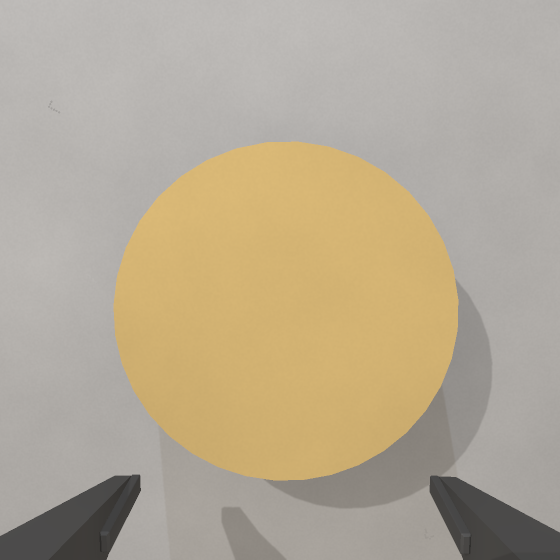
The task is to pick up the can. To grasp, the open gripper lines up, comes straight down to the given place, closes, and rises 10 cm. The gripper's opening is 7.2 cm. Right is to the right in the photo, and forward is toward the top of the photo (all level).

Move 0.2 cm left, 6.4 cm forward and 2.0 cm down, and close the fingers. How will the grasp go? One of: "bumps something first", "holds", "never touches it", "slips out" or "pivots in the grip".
bumps something first

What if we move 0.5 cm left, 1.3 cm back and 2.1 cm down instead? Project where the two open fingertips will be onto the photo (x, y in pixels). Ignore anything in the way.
[142, 488] and [391, 490]

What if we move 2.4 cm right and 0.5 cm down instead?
[238, 473] and [518, 474]

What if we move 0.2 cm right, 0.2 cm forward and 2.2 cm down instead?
[166, 437] and [415, 438]
